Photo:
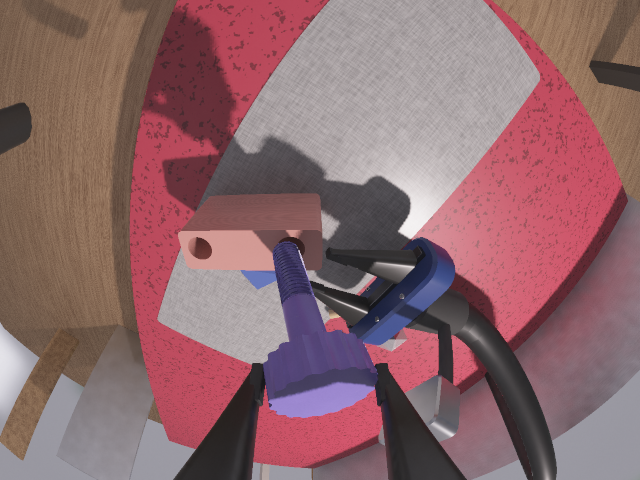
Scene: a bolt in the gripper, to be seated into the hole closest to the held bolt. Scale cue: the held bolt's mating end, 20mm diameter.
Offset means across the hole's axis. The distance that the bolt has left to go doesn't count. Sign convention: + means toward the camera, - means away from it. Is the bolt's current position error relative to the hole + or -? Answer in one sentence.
The error is -.
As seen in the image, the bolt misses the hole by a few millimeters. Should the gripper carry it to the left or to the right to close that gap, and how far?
To the right, 3.3 mm
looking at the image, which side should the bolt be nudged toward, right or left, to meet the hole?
right
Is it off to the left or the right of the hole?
left
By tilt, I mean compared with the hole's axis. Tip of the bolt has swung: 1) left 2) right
1
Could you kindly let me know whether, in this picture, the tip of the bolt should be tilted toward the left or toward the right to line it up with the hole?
The tip should be tilted toward the right.
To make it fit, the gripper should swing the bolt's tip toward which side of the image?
Right
